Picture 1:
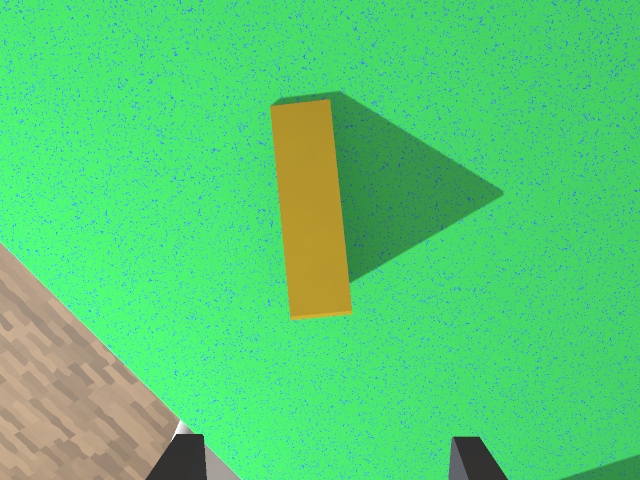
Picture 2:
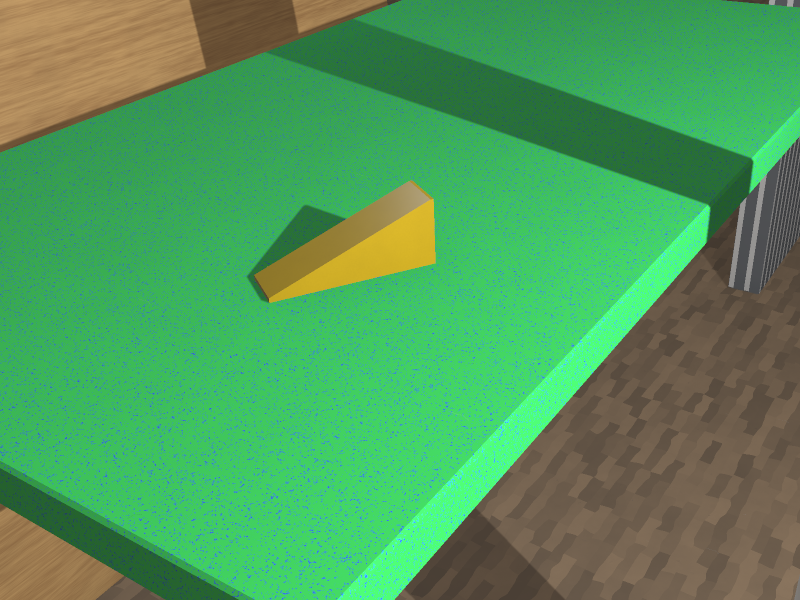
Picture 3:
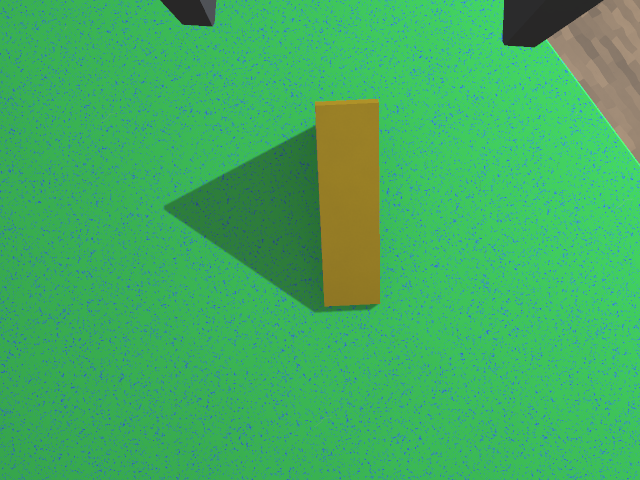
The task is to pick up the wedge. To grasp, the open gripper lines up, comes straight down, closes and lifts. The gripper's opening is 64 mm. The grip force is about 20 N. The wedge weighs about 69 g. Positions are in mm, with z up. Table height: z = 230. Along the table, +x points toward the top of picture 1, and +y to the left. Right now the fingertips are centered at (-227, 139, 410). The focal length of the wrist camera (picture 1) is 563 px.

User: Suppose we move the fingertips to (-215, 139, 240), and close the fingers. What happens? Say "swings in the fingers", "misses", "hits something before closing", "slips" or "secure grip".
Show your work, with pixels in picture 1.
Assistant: Open fingertips: (270, 232) and (387, 232)
Their height above the table: 10 mm
Way in: clear.
The fingers overlap it by 23 mm from their tips.
Width at the pads: 32 mm
Once gripped, the pads press on it head-on.
Weight: about 69 g
Center of mass: (314, 232), 2 mm horizontally from the middle of where it's gripped
The pads can hold that.
Answer: secure grip

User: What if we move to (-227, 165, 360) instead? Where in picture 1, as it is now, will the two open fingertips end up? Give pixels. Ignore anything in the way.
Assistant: (162, 361) and (345, 363)

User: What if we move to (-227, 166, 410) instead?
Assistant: (103, 456) and (346, 459)

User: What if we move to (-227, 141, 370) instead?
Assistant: (224, 377) and (418, 378)

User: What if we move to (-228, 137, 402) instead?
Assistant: (221, 443) and (453, 445)

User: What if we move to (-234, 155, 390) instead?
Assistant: (168, 431) and (381, 433)
